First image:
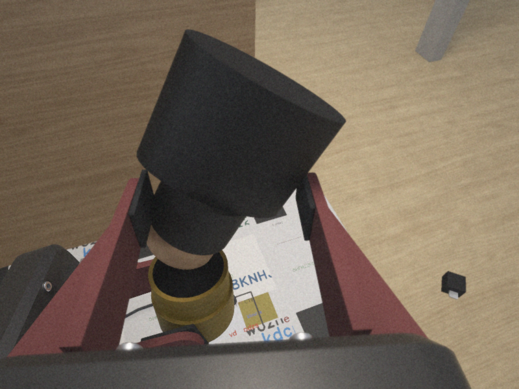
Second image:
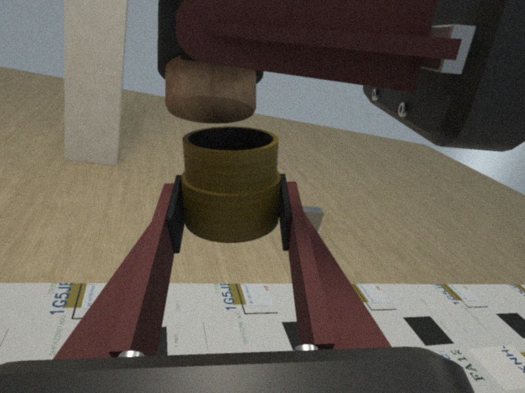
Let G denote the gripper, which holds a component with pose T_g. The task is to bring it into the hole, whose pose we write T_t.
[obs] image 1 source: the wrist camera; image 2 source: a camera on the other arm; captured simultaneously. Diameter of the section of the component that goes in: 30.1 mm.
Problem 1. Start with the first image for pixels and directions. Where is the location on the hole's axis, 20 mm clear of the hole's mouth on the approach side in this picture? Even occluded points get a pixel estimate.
(182, 235)

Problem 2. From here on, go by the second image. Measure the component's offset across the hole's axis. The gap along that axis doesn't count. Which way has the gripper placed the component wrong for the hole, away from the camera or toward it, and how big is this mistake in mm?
Toward the camera, 2.6 mm.

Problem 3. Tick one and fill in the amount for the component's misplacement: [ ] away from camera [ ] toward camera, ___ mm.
Toward camera, 2.6 mm

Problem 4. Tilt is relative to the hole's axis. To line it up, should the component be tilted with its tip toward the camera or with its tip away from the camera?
Tilt it 29° with its tip away from the camera.

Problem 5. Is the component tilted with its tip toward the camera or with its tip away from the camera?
It's tilted 29° with its tip toward the camera.

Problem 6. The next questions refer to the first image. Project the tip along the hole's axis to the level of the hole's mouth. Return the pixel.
(182, 257)

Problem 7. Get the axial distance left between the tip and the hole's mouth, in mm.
9.8

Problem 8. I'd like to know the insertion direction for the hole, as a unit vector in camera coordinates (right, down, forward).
[-0.01, 0.77, 0.63]

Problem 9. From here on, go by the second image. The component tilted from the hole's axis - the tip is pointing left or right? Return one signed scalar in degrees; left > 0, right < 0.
1

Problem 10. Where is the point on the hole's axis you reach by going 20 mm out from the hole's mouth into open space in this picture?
(230, 78)

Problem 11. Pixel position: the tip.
(211, 111)

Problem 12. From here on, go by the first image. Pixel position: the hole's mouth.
(188, 267)

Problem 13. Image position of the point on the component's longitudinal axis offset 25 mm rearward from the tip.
(203, 200)

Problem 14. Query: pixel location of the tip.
(179, 242)

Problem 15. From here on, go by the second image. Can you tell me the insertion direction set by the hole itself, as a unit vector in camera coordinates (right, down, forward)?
[-0.03, 0.91, 0.42]

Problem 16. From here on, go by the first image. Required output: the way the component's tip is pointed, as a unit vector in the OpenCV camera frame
[-0.49, 0.72, 0.49]

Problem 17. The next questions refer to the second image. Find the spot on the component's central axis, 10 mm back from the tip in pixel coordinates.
(211, 82)

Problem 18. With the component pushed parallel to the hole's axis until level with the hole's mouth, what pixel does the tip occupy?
(212, 139)

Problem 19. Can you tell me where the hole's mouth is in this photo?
(231, 137)
